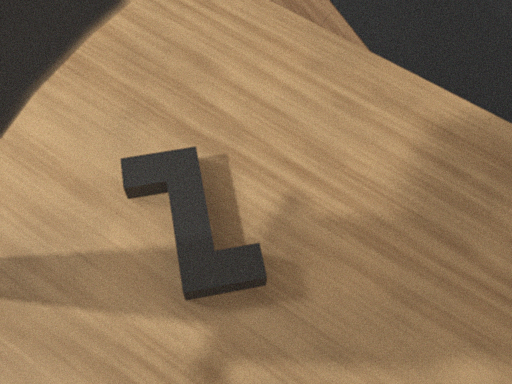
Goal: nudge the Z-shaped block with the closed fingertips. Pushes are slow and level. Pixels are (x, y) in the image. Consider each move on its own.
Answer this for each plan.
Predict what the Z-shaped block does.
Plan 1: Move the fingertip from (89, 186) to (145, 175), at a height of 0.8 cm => It slides, and turns clockwise by about 15° (seen from above).
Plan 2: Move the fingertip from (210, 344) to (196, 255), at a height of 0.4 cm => It slides along with almost no turn.
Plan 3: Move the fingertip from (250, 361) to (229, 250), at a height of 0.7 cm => It slides, and turns counterclockwise by about 15° (seen from above).
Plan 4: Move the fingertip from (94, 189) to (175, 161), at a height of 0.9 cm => It slides, and turns clockwise by about 30° (seen from above).
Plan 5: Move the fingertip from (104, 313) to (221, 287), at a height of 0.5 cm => It slides, and turns counterclockwise by about 25° (seen from above).
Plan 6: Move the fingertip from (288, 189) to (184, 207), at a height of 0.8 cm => It slides, and turns counterclockwise by about 15° (seen from above).
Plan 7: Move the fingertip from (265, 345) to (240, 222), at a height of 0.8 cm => It slides, and turns counterclockwise by about 25° (seen from above).
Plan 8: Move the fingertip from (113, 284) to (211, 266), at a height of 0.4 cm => It slides, and turns counterclockwise by about 30° (seen from above).
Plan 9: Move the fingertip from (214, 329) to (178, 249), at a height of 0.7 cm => It slides, and turns clockwise by about 10° (seen from above).
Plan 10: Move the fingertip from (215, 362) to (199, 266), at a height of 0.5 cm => It slides along with almost no turn.
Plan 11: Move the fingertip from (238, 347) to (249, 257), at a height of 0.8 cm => It slides, and turns counterclockwise by about 15° (seen from above).
